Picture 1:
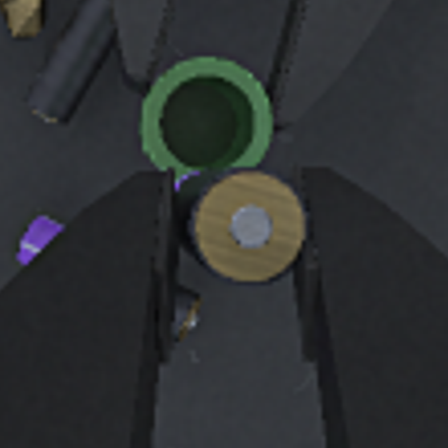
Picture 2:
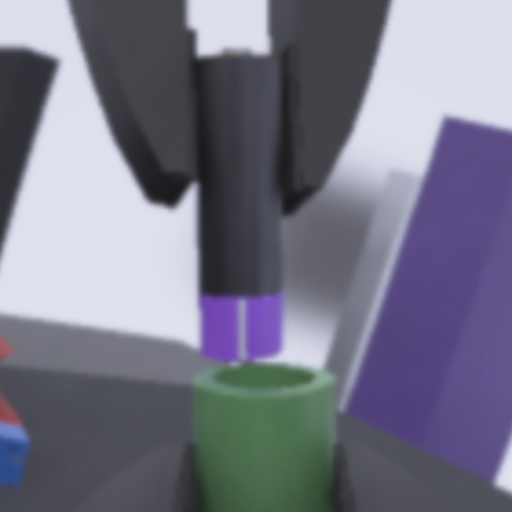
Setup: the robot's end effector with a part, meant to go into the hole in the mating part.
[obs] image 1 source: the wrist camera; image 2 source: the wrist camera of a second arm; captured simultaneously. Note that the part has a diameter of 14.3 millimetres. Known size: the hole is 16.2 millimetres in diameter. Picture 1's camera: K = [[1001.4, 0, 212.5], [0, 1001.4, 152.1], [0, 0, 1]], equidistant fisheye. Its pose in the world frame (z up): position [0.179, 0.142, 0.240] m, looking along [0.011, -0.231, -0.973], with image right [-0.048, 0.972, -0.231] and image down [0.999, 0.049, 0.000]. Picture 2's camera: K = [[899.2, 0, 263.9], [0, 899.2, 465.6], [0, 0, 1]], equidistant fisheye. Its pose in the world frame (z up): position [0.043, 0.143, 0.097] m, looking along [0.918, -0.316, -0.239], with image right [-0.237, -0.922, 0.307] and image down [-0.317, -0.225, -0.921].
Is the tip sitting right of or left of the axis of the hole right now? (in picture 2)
Left
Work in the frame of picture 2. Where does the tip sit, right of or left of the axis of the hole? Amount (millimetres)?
Left, 3.7 mm
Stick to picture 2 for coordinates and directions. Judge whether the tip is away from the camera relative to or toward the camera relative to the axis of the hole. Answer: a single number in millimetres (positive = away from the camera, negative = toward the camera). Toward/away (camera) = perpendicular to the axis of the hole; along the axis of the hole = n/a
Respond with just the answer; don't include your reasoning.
14.6
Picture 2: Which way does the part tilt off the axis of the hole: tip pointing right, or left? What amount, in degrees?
Right, 1°
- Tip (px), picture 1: (205, 212)
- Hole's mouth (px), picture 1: (207, 123)
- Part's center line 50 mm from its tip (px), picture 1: (250, 227)
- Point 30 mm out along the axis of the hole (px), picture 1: (225, 120)
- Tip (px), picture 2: (241, 352)
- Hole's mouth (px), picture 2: (264, 376)
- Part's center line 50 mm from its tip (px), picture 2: (236, 56)
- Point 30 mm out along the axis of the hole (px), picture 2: (264, 182)
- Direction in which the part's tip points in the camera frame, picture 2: [0.01, 0.93, 0.37]
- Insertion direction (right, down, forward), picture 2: [0.00, 0.95, 0.33]
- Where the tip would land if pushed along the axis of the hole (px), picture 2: (241, 357)
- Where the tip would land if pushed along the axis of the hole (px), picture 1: (205, 212)
